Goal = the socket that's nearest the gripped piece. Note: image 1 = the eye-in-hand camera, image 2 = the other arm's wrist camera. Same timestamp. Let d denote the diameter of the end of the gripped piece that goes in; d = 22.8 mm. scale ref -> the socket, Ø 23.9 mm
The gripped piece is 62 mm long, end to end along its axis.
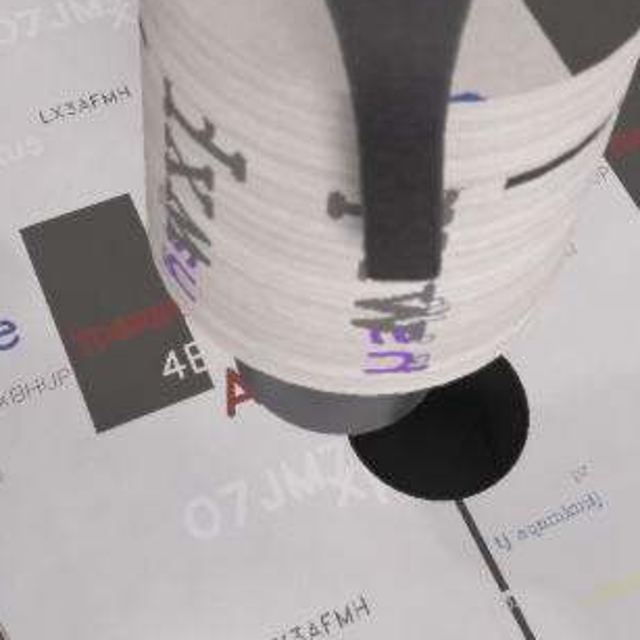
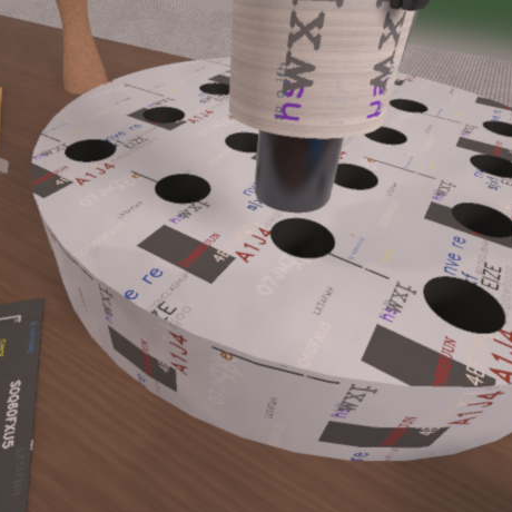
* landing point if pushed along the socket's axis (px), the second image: (278, 255)
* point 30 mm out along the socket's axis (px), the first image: (470, 295)
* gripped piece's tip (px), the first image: (336, 345)
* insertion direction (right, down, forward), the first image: [-0.10, 0.57, 0.81]
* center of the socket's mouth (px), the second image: (302, 237)
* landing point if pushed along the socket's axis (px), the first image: (324, 434)

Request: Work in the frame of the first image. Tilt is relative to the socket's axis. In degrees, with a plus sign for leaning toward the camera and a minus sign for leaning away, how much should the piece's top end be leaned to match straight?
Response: +5.2°
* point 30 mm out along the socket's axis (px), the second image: (321, 162)

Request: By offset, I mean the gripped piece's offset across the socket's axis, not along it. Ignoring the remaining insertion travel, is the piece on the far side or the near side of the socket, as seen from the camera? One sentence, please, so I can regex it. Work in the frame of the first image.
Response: It is on the near side.
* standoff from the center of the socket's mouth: 24.6 mm
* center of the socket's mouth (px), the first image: (436, 409)
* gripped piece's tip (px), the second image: (291, 194)
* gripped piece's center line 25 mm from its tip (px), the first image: (358, 205)
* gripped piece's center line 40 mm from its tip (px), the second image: (314, 42)

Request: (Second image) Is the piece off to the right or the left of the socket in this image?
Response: The left

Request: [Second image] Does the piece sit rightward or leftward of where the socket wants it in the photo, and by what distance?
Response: Leftward, 6.7 mm

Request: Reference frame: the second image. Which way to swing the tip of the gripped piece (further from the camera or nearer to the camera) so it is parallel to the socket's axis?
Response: further

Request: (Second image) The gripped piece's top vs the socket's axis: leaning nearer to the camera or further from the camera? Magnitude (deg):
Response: further, 4.3 deg
